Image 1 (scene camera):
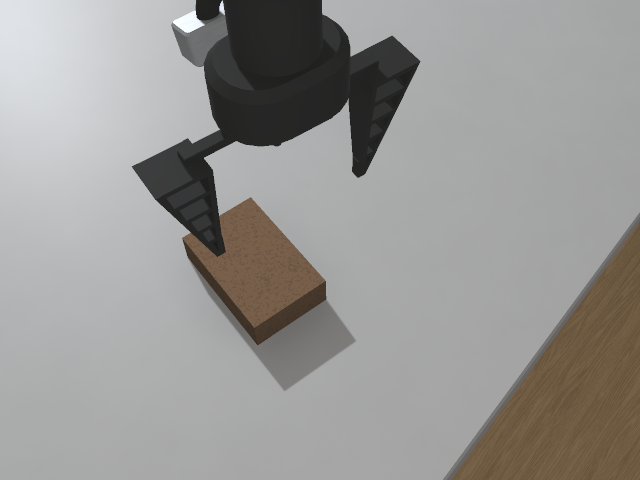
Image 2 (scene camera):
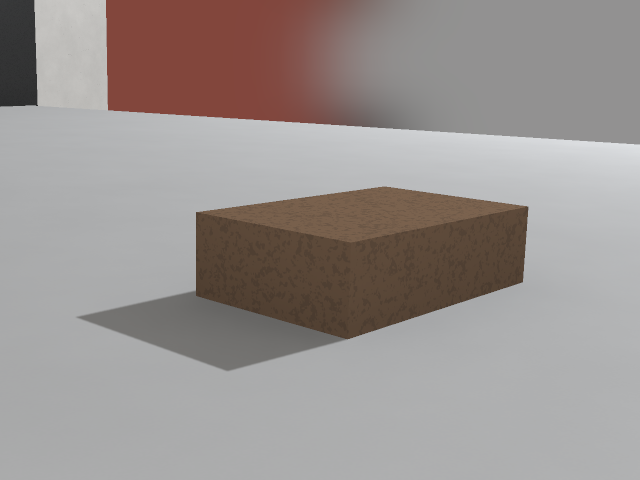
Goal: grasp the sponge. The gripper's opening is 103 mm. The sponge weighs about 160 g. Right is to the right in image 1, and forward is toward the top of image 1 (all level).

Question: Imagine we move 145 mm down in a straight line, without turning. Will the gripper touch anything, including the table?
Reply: Yes.
